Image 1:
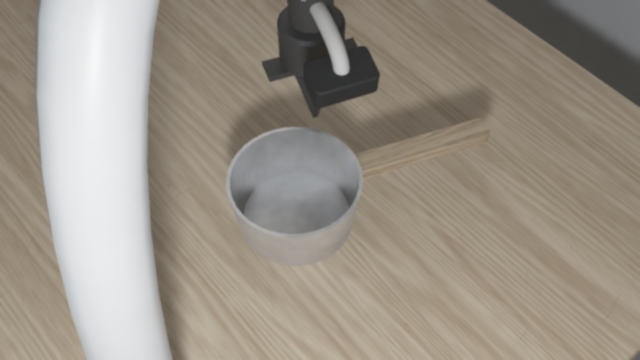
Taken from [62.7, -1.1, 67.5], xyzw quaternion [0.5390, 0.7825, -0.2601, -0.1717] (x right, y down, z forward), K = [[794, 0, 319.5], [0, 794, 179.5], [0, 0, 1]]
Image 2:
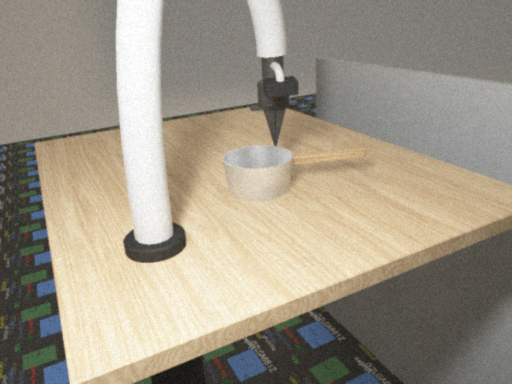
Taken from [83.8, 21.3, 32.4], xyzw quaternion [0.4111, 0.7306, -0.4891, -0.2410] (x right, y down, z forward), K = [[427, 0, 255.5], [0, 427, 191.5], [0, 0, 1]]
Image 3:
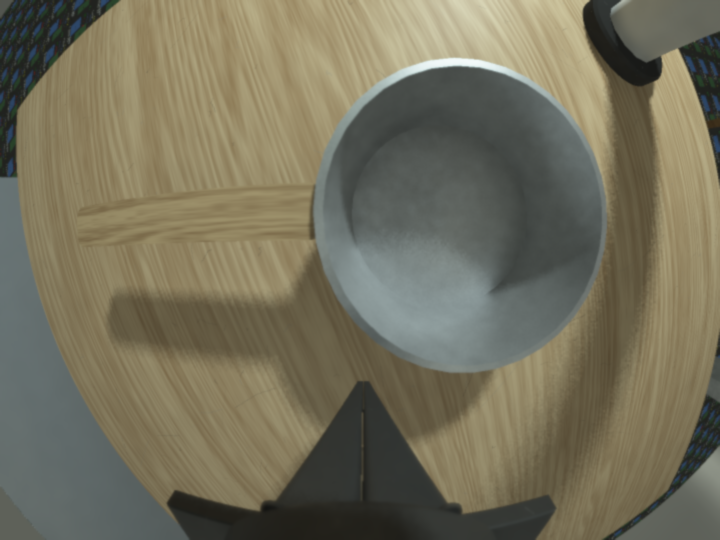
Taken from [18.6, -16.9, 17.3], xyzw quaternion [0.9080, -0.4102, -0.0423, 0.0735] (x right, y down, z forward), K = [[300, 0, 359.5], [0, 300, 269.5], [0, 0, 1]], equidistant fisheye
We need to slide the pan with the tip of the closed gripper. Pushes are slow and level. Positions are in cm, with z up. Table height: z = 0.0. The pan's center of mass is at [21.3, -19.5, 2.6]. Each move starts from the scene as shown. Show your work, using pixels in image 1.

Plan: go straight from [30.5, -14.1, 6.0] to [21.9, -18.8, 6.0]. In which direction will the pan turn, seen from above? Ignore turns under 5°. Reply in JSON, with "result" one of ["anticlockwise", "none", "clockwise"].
Center of mass: [305, 199]
Path: [321, 275] to [308, 186]
Looking along the push, its line passes 0.3 cm right of the center of mass.
That leaves almost no lever to turn it.
Answer: {"result": "none"}

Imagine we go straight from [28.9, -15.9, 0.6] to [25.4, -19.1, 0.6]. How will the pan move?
Center of mass: [305, 199]
Path: [311, 283] to [294, 245]
Looking along the push, its line passes 2.5 cm left of the center of mass.
Pushing on the left turns it clockwise.
Answer: It slides, and turns clockwise by about 5° (seen from above).

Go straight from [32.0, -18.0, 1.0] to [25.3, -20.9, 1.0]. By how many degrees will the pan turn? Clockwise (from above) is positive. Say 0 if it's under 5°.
Center of mass: [305, 199]
Path: [278, 301] to [276, 235]
Looking along the push, its line passes 3.0 cm left of the center of mass.
Pushing on the left turns it clockwise.
Answer: 14

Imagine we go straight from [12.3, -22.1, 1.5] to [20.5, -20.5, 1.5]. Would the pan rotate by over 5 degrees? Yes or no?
Center of mass: [305, 199]
Path: [313, 134] to [299, 197]
Looking along the push, its line passes 0.8 cm right of the center of mass.
Pushing on the right turns it counterclockwise.
Answer: Yes
